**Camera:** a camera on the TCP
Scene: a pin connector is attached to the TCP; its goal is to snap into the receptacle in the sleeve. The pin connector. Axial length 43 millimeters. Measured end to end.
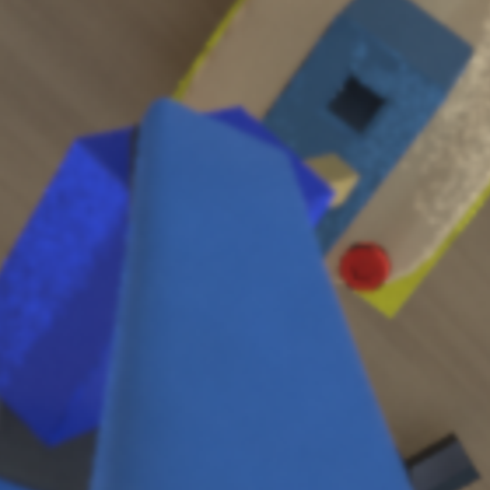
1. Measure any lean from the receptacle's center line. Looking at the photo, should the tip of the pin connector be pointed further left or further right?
It should be pointed further left.
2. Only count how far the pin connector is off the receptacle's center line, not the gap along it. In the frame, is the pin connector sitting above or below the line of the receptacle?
Below
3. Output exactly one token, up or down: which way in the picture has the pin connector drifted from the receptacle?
down
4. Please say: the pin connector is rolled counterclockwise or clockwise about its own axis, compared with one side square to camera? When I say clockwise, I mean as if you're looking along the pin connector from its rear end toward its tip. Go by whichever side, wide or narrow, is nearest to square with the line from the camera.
counterclockwise
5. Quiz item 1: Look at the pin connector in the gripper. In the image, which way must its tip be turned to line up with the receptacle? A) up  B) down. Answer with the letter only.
A
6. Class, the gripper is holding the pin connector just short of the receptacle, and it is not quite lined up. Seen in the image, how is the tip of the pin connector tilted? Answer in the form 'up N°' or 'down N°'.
down 6.2°
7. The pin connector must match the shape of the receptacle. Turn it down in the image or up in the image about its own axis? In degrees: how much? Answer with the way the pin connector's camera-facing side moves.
down, 2.0°
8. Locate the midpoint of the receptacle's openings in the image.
[322, 149]
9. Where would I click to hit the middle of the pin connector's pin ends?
[308, 222]
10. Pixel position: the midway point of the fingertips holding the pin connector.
[130, 269]
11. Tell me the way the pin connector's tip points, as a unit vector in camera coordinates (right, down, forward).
[0.57, -0.20, 0.80]
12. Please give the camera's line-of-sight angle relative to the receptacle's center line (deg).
19.7°
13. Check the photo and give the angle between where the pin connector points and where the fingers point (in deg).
40.6°
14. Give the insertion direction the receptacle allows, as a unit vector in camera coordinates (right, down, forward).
[0.29, -0.35, 0.89]
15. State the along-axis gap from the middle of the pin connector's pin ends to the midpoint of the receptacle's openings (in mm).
10.0 mm
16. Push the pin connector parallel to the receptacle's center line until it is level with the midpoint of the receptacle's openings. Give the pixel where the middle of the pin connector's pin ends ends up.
[328, 194]
